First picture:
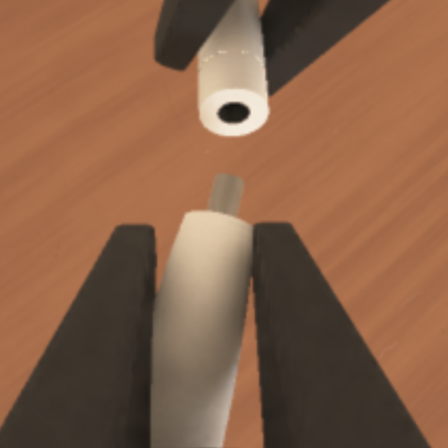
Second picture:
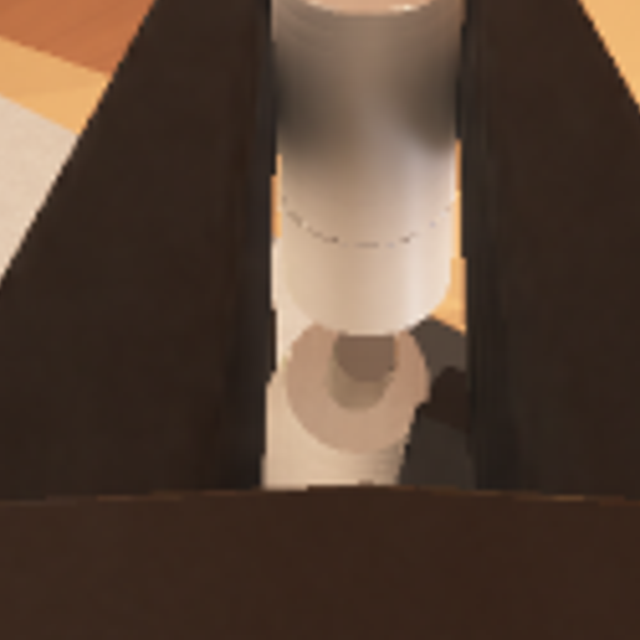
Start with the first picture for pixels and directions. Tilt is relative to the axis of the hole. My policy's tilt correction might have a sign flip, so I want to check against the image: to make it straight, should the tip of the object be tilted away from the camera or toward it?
The tip should be tilted away from the camera.
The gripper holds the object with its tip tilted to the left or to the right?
The tip is tilted to the right.
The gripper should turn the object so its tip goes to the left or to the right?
So the tip goes to the left.
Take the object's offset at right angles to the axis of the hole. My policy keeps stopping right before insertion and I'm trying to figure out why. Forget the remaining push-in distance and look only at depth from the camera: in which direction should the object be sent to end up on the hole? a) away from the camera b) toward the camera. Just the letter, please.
b
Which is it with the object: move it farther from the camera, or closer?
Move it closer to the camera, 2 mm.
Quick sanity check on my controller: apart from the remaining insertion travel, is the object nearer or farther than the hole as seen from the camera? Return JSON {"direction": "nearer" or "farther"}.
{"direction": "farther"}
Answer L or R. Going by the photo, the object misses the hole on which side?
L
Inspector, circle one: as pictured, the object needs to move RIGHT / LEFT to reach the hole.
Right
